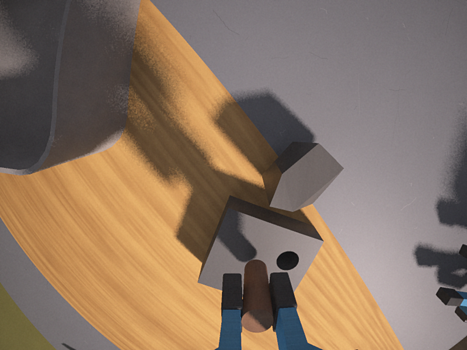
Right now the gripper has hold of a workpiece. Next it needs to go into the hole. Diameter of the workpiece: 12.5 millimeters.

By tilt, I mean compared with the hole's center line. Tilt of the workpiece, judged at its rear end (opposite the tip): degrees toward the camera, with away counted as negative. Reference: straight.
7°
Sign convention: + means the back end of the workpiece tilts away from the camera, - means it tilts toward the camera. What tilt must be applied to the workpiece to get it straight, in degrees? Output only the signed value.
+7
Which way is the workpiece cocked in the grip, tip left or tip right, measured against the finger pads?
right
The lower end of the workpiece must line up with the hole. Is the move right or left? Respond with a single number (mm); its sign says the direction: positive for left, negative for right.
-19
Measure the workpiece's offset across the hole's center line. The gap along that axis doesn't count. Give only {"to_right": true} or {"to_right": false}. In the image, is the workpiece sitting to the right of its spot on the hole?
{"to_right": false}
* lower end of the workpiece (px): (255, 269)
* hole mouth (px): (287, 260)
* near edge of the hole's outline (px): (286, 251)
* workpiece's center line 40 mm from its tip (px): (257, 311)
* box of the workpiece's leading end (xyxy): [244, 259, 266, 279]
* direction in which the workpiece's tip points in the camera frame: [0.06, -0.10, 0.99]
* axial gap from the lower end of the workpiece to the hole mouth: 7 mm
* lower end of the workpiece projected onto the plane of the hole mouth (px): (255, 262)
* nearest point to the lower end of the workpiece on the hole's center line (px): (289, 267)
